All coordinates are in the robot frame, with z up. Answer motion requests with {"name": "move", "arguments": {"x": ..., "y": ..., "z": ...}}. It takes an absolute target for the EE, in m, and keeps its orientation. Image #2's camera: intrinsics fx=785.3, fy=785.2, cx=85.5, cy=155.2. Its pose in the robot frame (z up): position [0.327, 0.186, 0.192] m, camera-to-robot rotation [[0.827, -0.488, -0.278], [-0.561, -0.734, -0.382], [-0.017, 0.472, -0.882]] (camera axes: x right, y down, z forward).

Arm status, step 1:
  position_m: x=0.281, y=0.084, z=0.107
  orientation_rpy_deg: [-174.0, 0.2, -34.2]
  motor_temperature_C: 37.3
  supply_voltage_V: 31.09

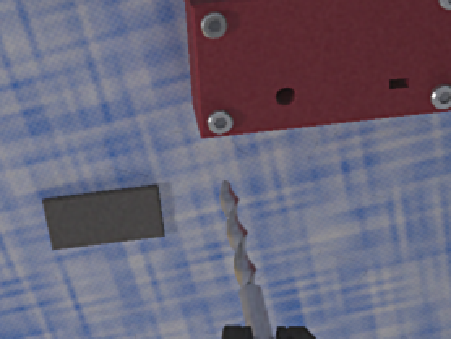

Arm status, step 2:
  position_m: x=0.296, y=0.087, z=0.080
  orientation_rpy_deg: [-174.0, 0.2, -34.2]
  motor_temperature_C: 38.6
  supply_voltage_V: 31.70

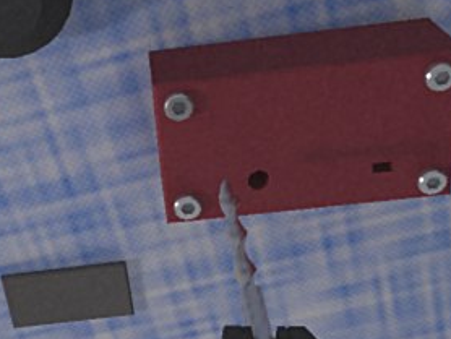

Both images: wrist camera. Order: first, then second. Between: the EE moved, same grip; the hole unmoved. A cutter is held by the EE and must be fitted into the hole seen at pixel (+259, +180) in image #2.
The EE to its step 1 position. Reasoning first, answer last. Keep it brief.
Now at x=0.296, y=0.087, z=0.080
Move by x=-0.015, y=-0.003, z=0.027
x: 0.296 - 0.015 = 0.281
y: 0.087 - 0.003 = 0.084
z: 0.080 + 0.027 = 0.107
So: {"name": "move", "arguments": {"x": 0.281, "y": 0.084, "z": 0.107}}
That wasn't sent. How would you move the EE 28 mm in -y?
{"name": "move", "arguments": {"x": 0.296, "y": 0.059, "z": 0.080}}
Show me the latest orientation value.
[-174.0, 0.2, -34.2]
